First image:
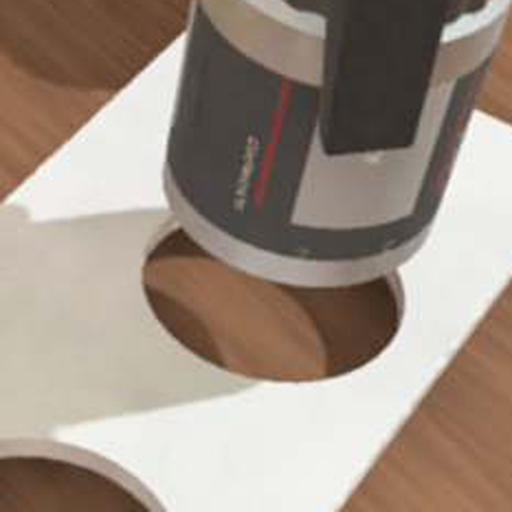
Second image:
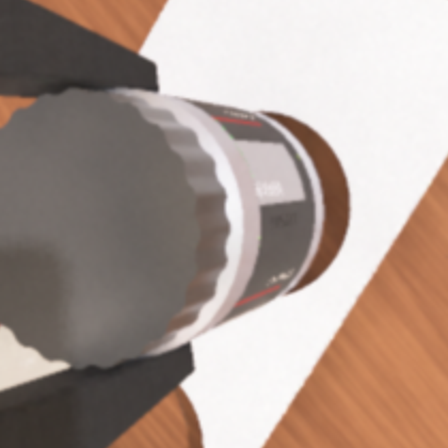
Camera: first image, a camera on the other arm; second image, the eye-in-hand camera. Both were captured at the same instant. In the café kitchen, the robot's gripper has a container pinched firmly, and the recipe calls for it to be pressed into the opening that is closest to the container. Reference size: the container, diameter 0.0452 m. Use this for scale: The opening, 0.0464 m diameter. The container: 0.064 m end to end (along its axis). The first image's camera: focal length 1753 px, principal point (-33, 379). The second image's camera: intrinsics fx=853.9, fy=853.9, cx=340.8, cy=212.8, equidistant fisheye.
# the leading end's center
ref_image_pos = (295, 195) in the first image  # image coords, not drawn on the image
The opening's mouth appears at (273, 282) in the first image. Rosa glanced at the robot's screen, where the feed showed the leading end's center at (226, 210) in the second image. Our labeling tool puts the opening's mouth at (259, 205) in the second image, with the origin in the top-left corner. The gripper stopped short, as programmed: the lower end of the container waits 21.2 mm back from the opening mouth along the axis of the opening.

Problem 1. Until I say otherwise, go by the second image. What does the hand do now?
It's lined up and straight, so slide it straight in.

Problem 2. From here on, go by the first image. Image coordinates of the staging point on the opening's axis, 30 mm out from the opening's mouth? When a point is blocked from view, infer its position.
(306, 156)

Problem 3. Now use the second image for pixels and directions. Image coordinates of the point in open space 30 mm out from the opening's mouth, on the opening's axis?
(211, 211)

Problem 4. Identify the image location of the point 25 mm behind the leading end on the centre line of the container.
(178, 216)

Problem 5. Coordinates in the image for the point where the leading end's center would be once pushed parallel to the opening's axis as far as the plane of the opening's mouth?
(259, 206)

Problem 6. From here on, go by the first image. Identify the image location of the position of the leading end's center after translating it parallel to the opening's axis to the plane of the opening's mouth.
(273, 283)
